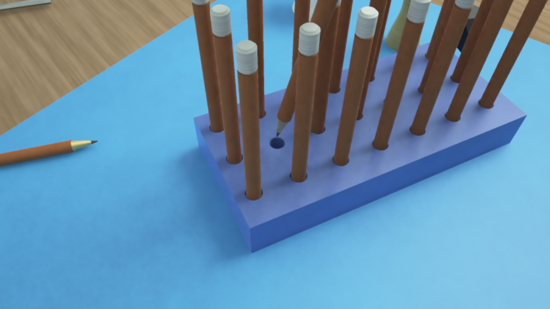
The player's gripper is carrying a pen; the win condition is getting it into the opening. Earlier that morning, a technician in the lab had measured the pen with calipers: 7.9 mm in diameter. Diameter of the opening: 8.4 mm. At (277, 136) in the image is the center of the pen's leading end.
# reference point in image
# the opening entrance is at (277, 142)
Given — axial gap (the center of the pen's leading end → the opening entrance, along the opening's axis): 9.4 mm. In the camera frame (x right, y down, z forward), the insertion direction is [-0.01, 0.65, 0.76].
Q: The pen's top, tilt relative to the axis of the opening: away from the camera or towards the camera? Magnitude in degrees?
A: away, 0.6°
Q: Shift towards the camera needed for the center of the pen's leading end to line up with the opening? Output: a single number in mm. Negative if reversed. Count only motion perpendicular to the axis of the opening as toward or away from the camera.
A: -3.6
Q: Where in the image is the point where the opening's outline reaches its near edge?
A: (277, 148)
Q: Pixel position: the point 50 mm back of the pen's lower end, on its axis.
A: (303, 64)
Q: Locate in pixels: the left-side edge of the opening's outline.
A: (269, 142)
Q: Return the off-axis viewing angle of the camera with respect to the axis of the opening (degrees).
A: 41.7°
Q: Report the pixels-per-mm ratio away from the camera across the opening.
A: 1.3
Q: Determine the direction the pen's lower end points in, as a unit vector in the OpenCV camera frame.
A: [-0.24, 0.63, 0.74]
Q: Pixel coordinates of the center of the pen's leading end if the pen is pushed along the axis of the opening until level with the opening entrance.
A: (276, 147)
